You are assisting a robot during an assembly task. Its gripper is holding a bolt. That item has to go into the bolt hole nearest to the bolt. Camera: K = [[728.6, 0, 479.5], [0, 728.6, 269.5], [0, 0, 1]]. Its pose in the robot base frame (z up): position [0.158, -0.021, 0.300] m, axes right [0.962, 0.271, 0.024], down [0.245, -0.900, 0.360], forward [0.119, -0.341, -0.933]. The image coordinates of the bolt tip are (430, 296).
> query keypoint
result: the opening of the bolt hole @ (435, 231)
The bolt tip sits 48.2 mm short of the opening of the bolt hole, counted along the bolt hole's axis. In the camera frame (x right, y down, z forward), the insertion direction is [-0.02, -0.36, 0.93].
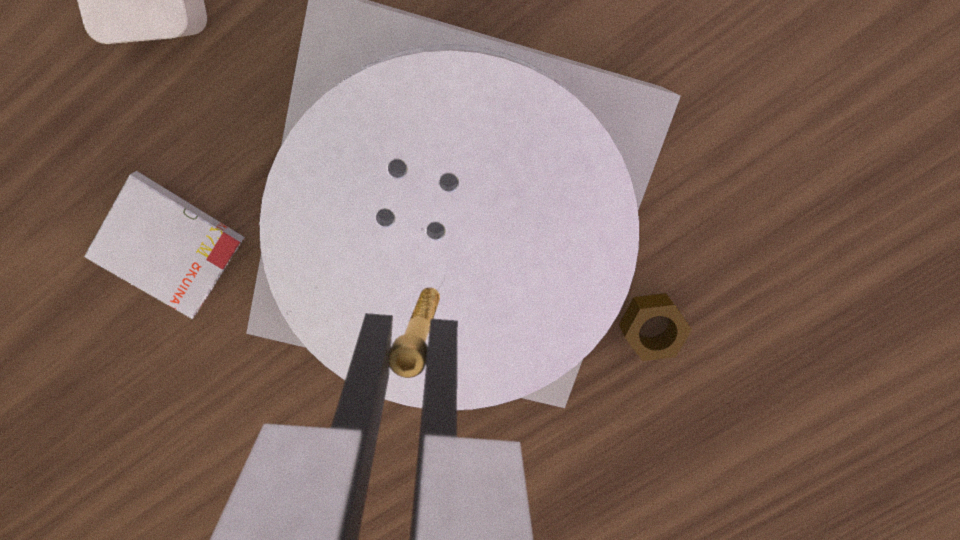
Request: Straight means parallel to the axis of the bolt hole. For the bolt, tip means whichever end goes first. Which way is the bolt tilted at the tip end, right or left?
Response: Right
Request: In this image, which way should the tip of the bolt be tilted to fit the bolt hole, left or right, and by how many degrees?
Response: Left, 6 degrees
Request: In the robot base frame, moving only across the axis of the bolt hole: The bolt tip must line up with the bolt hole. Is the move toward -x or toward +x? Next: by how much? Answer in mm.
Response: -x, 1 mm
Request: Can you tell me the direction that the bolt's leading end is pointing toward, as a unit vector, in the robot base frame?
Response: [0.10, 0.03, -0.99]
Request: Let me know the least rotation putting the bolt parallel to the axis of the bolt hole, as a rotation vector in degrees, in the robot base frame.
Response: [-2, 6, 0]
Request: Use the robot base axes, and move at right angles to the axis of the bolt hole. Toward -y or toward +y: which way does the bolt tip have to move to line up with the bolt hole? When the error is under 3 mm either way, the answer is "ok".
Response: +y
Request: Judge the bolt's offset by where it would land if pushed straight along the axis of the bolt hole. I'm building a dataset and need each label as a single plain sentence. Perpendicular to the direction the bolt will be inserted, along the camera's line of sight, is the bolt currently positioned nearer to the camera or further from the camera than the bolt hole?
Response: It is positioned further from the camera.
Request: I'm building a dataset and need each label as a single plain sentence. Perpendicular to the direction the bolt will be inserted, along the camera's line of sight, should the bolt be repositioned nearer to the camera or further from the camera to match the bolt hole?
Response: It should be repositioned nearer to the camera.
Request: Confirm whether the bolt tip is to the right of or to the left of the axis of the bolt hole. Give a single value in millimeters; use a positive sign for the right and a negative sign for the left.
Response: 0
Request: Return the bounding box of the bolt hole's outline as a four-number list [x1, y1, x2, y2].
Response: [426, 222, 444, 239]
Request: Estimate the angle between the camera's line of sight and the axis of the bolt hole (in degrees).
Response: 18°
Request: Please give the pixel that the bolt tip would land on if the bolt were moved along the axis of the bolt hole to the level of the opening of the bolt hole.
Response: (435, 242)
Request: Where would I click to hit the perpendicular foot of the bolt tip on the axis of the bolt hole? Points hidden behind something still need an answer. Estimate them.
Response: (429, 283)
